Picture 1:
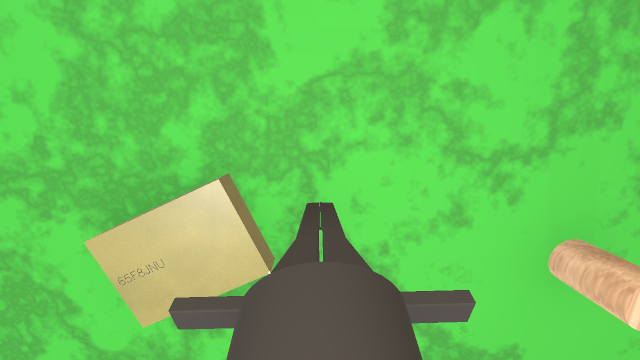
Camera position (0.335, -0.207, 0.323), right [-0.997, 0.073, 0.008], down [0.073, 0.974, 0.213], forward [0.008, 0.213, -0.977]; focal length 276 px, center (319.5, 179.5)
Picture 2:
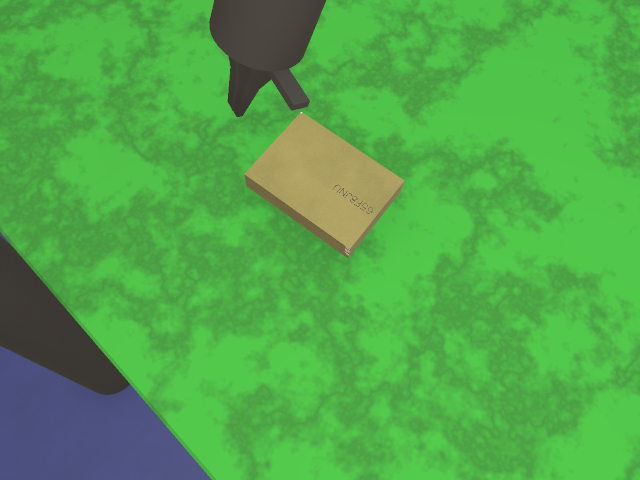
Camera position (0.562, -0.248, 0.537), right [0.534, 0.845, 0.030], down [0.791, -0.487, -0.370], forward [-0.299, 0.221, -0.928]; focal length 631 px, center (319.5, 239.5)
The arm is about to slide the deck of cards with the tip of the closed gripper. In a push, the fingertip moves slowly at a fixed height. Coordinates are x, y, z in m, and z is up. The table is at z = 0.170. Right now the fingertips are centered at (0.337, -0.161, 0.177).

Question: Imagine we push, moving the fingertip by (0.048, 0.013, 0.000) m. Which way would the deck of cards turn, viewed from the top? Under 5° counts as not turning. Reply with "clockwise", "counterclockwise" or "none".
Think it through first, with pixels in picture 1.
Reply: The push goes from (319, 205) to (237, 233).
In picture 1, it goes mostly left.
The center of mass is at (185, 251).
The push's line passes through the center of mass.
Pushing left, through the center of mass, slides it with almost no turn.
Answer: none
